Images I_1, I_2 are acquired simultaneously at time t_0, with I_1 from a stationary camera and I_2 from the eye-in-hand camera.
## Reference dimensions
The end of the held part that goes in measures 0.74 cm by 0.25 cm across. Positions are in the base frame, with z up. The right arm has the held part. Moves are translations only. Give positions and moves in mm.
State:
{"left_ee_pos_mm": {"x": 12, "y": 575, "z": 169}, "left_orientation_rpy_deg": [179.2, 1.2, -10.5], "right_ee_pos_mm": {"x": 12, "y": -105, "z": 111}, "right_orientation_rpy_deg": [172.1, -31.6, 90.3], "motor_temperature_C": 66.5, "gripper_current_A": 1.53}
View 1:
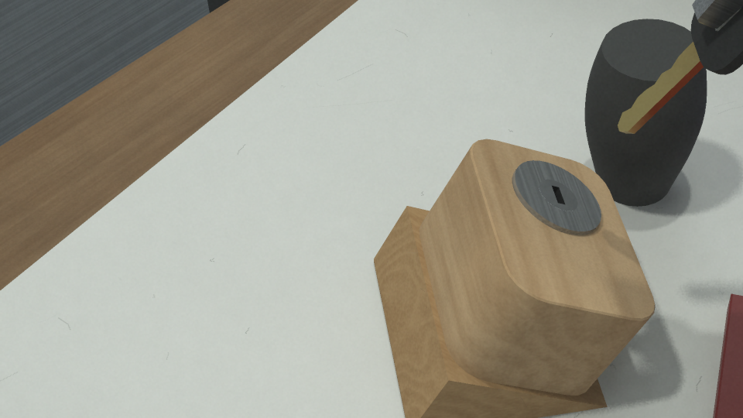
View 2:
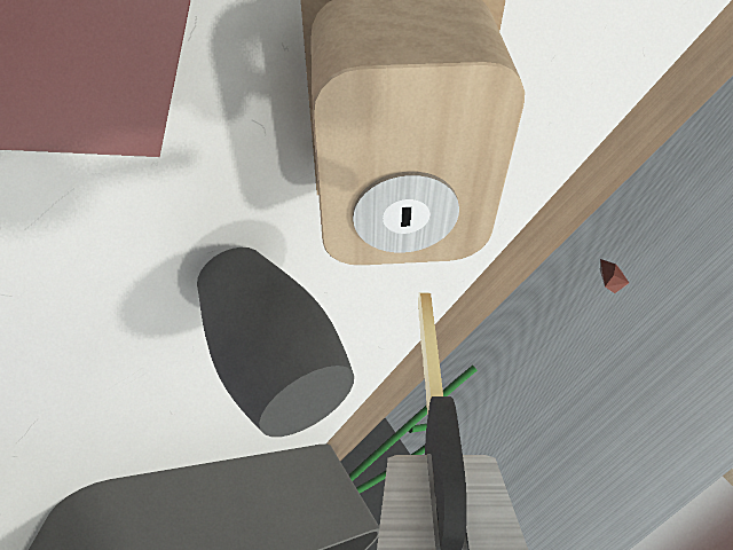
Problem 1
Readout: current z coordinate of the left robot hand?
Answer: 169

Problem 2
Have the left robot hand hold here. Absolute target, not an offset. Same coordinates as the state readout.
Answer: {"x": 12, "y": 575, "z": 169}
